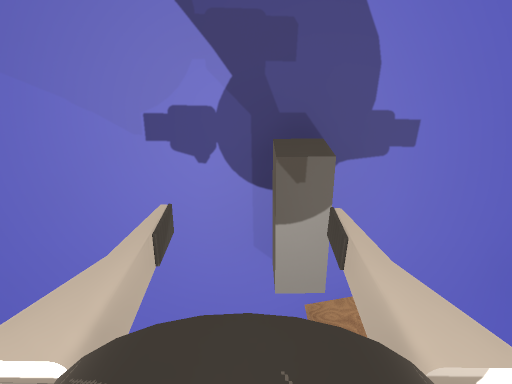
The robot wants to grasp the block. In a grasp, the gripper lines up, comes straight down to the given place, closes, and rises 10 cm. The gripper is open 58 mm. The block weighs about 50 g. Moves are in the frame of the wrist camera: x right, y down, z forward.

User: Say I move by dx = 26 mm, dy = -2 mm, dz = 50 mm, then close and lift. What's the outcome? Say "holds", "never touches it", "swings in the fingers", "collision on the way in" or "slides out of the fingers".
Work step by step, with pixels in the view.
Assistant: Open fingertips: [247, 207] and [358, 209]
Their height above the table: 10 mm
Way in: clear.
The fingers overlap it by 20 mm from their tips.
Width at the pads: 24 mm
Once gripped, the pads press on it head-on.
Weight: about 50 g
Center of mass: [299, 216], 2 mm horizontally from the middle of where it's gripped
The pads can hold that.
Answer: holds

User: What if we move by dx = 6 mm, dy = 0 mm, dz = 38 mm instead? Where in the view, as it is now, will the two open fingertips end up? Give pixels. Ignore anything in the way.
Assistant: [205, 212] and [325, 214]
